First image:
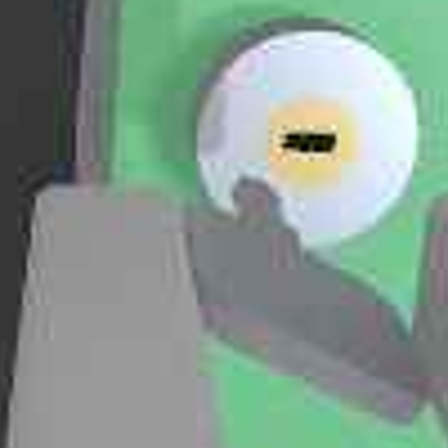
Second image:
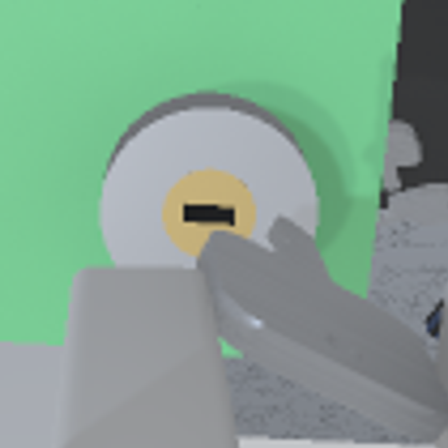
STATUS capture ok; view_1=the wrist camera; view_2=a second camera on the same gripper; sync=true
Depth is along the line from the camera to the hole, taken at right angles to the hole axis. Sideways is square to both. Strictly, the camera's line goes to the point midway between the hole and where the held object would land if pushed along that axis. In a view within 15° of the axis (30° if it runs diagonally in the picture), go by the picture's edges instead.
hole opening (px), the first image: (309, 141)
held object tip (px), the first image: (256, 187)
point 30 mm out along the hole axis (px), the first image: (364, 222)
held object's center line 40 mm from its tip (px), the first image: (308, 335)
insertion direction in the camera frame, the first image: [-0.04, -0.38, 0.93]
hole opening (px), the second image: (209, 214)
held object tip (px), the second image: (281, 225)
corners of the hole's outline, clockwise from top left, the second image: (184, 203), (235, 206), (233, 225), (183, 221)
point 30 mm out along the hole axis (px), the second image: (216, 298)
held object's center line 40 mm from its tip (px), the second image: (332, 355)
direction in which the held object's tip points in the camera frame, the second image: [0.00, -0.39, 0.92]
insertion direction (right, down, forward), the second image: [0.04, -0.41, 0.91]
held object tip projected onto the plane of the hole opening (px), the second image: (274, 198)
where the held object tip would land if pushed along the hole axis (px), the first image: (242, 159)
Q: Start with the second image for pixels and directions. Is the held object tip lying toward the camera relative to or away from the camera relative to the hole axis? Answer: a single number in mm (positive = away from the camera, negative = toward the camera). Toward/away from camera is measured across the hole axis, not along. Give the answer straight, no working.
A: -0.7
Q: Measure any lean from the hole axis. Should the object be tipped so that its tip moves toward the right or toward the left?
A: Its tip should move toward the right.
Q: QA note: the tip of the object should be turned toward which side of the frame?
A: Right
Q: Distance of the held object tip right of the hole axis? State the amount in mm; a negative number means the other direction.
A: 9.0
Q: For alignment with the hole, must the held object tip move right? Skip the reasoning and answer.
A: no
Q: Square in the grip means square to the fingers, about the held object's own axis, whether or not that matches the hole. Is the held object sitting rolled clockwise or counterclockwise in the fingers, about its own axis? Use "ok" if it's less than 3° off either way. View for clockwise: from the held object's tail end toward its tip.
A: clockwise
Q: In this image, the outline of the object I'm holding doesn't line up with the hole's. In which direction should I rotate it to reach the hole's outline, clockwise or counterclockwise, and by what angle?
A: Counterclockwise, 24°.
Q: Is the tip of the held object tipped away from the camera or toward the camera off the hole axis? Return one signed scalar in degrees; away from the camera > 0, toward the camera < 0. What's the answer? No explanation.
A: 1
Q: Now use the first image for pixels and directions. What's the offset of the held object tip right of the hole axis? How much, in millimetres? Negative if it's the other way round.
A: -8.6
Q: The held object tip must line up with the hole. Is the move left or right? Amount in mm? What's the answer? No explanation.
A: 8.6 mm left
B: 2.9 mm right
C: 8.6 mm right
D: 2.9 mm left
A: C
